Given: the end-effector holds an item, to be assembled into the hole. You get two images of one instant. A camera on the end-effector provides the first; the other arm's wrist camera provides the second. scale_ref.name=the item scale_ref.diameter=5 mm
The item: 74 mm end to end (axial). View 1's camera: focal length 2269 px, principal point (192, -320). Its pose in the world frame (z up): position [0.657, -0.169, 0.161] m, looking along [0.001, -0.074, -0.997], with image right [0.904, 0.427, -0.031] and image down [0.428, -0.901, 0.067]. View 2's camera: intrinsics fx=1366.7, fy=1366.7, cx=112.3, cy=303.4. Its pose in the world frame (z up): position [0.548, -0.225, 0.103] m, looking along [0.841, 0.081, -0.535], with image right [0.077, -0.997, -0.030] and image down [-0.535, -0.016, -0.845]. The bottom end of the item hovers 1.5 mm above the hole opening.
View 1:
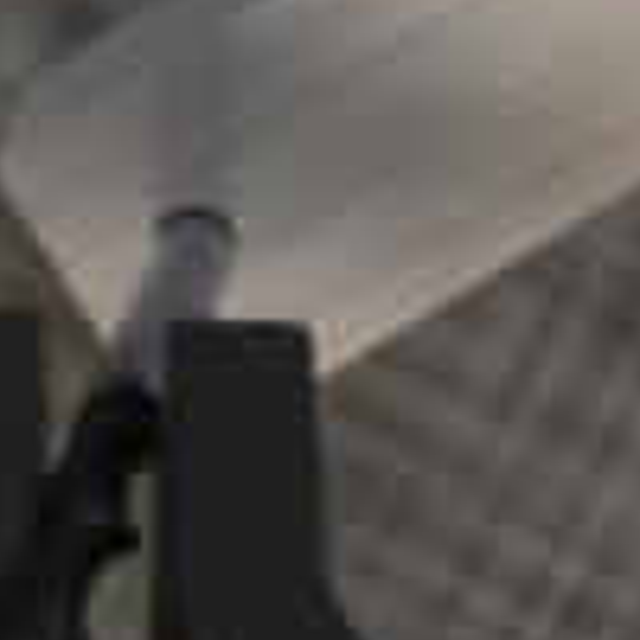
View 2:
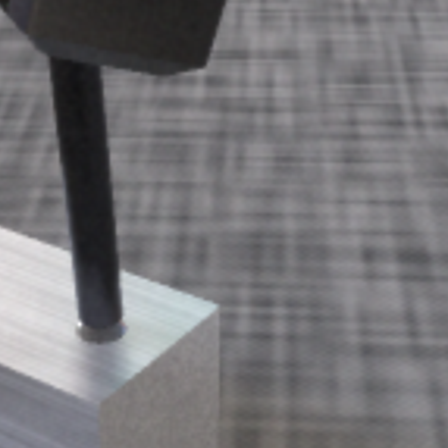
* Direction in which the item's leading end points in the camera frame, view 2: [0.08, 0.79, 0.61]
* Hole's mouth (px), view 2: (101, 329)
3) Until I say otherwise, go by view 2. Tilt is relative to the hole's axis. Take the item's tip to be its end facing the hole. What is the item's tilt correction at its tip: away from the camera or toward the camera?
The tip needs 5° toward the camera.
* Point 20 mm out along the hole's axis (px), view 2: (94, 165)
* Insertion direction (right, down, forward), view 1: [0.03, -0.07, 1.00]
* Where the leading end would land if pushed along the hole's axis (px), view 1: (196, 248)
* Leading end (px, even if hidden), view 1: (195, 255)
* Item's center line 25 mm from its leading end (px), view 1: (147, 374)
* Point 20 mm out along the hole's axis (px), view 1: (183, 363)
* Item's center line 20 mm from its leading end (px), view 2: (85, 160)
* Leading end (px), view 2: (101, 317)
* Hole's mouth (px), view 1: (194, 246)
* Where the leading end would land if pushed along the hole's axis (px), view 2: (101, 328)
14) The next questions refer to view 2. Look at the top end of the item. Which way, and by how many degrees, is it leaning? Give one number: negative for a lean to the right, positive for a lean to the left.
+3°
